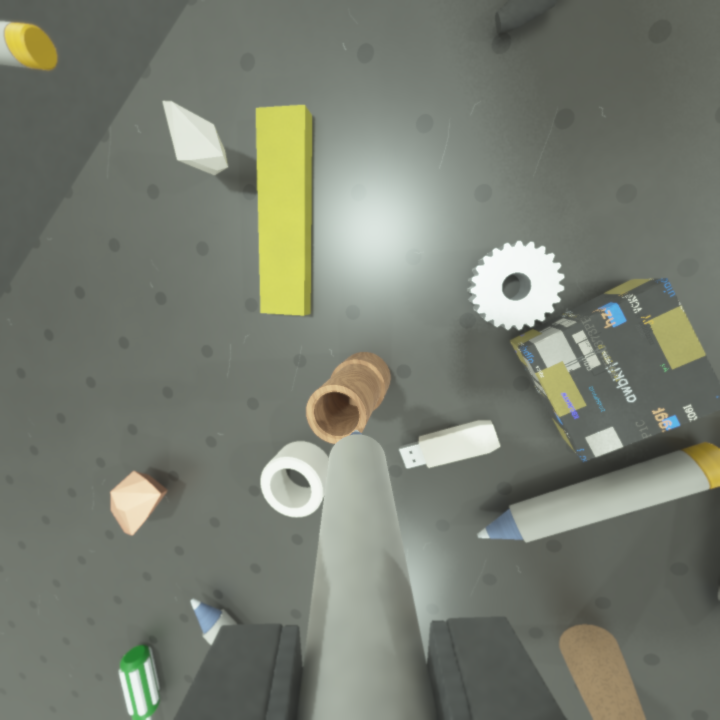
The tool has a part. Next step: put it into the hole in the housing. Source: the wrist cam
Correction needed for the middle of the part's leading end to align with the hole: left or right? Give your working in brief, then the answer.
Leading end at [356, 432], hole at [335, 414]
Gap along the axis ≈ 3.2 mm
Pushed straight in, it lands at [358, 428]
Its miss has a component of 22.2 px right
Scale that way ≈ 2.44 px/mm
Offset = 22.2 / 2.44 = 9.1 mm
So: left
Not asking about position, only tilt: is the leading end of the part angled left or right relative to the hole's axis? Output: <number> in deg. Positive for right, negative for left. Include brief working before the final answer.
Leading end at [356, 432]
50 mm back along its center line: [359, 516]
If it were straight, that would be at [312, 512]
The difference has a component of 45.5 px right
At about 3.91 px/mm, that's 45.5 / 3.91 = 11.6 mm
Its rear end leans asin(11.6 / 50) = 13° that way, so its leading end points left
So: -13
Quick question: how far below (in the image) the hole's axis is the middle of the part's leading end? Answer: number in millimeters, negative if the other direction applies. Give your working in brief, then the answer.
Leading end at [356, 432], hole at [335, 414]
Gap along the axis ≈ 3.2 mm
Pushed straight in, it lands at [358, 428]
Its miss has a component of 12.1 px down in the image
Scale that way ≈ 2.36 px/mm
Offset = 12.1 / 2.36 = 5.1 mm
So: 5.1
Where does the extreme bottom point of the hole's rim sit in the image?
[336, 436]
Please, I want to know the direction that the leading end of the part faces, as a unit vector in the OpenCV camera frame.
[-0.03, -0.22, 0.98]
